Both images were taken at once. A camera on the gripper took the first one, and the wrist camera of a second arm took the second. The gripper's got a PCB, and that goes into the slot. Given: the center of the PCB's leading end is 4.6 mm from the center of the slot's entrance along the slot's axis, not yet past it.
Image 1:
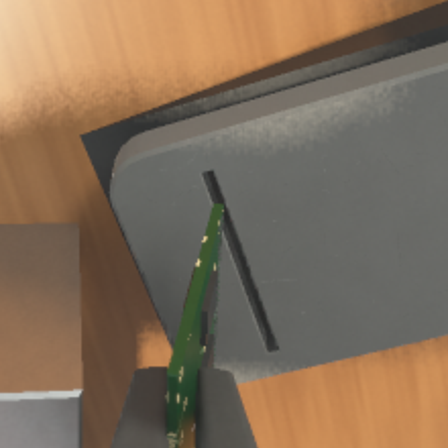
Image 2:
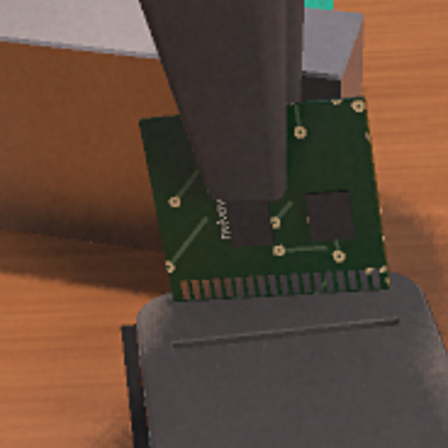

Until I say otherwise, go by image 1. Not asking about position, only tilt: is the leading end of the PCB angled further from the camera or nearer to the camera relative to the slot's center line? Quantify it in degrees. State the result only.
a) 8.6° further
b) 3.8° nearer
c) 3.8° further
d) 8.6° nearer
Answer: d

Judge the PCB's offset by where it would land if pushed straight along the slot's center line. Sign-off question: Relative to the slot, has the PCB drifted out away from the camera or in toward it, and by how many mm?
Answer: Out away from the camera, 1.4 mm

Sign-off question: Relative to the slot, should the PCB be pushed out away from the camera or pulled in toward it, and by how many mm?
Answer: In toward the camera, 1.4 mm

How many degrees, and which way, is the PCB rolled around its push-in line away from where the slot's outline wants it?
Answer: 20.5° clockwise.

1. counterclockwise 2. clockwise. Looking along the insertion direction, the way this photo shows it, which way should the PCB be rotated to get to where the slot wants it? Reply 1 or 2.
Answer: 1

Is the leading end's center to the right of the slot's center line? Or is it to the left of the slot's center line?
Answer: Left

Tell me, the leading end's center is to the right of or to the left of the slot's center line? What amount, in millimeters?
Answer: Left, 4.9 mm

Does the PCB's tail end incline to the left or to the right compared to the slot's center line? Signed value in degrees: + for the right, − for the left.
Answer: -11.1

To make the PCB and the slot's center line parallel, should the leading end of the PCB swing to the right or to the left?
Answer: Left

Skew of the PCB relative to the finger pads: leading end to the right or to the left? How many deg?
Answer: Right, 11.9°
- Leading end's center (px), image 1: (214, 291)
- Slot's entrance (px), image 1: (242, 267)
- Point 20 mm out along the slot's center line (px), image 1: (247, 344)
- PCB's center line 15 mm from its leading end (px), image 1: (197, 361)
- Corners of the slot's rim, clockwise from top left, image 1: (201, 174), (212, 170), (278, 351), (268, 354)
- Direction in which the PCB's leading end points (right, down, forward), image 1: [0.22, -0.56, 0.80]
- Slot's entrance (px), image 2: (285, 333)
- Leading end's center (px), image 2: (279, 294)
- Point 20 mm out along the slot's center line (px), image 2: (282, 234)
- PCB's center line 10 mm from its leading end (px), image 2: (271, 240)
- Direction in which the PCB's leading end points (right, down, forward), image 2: [0.19, 0.90, 0.40]
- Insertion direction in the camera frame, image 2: [0.08, 0.80, 0.60]
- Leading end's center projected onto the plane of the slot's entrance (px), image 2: (280, 316)
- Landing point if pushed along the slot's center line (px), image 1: (213, 275)

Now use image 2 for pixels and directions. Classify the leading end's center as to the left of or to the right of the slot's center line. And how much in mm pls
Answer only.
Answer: Left, 0.7 mm

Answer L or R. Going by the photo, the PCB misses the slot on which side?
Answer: L
